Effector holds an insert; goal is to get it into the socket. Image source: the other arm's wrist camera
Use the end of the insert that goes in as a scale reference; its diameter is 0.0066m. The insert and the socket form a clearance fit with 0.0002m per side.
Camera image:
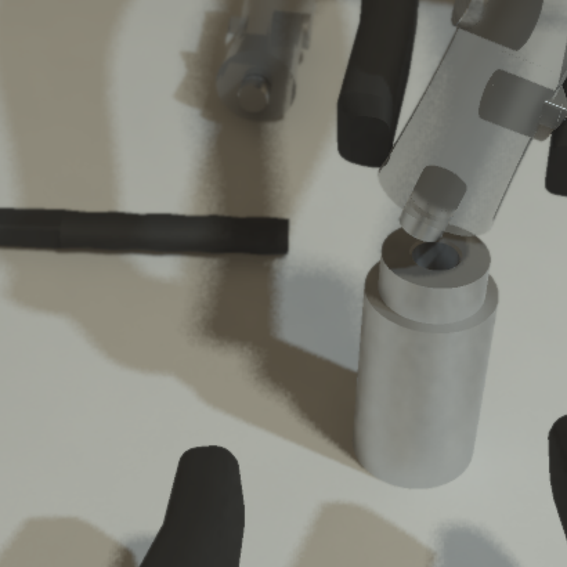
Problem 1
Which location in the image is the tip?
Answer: [419, 228]
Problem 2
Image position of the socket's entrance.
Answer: [436, 254]
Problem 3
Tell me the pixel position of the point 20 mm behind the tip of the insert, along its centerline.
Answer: [482, 108]
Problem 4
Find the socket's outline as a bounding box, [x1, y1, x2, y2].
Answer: [412, 239, 459, 268]
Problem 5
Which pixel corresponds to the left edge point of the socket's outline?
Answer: [412, 251]
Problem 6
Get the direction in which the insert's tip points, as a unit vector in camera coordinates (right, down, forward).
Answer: [-0.39, 0.77, 0.51]
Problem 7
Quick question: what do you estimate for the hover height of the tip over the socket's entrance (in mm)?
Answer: 5.0
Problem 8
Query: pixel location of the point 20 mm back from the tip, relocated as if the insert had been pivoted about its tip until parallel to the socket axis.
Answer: [433, 103]
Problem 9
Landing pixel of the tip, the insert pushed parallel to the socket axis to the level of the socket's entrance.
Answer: [416, 256]
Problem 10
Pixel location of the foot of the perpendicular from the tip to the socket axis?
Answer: [439, 225]
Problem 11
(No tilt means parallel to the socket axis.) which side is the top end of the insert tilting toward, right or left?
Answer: right
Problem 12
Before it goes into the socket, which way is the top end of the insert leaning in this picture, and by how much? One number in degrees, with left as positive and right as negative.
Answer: -19°
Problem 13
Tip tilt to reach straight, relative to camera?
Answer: 7° away from the camera.
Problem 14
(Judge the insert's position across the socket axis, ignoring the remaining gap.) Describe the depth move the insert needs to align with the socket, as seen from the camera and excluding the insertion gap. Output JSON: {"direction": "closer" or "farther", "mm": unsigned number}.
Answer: {"direction": "farther", "mm": 1.2}
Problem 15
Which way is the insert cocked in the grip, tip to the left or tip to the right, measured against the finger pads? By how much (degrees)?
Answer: 18 deg left
